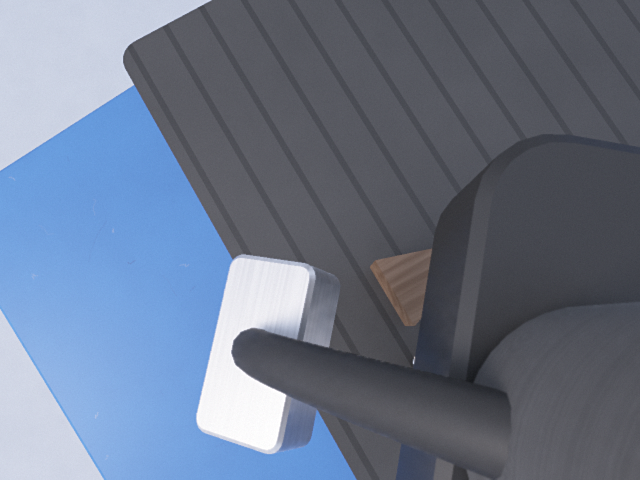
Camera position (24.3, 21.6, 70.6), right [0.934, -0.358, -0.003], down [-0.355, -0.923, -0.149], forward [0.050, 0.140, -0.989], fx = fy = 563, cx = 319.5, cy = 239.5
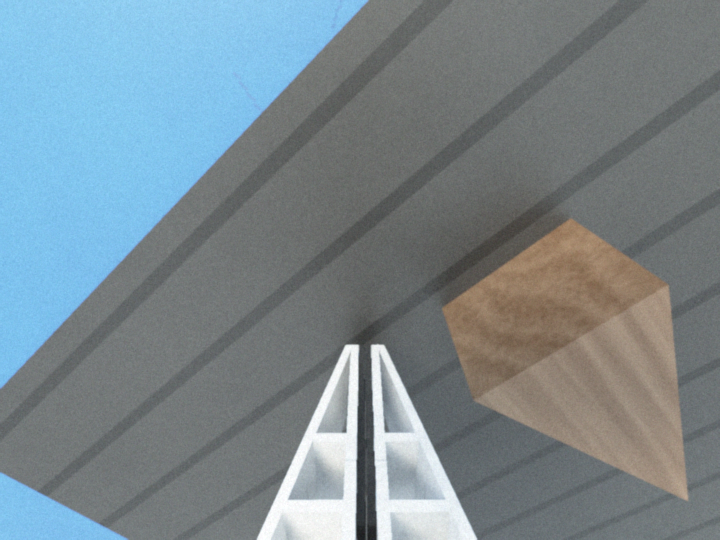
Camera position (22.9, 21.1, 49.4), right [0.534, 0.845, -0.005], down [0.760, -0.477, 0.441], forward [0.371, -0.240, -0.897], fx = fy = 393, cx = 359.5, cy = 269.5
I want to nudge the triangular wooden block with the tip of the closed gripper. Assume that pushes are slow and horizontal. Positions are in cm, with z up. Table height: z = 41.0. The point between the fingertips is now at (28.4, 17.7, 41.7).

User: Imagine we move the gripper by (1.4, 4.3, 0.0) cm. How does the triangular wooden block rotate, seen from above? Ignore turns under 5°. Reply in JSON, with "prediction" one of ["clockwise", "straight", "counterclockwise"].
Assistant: {"prediction": "clockwise"}

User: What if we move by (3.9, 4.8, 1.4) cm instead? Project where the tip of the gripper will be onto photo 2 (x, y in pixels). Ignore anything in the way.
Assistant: (634, 435)

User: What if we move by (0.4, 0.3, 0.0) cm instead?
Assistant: (384, 374)
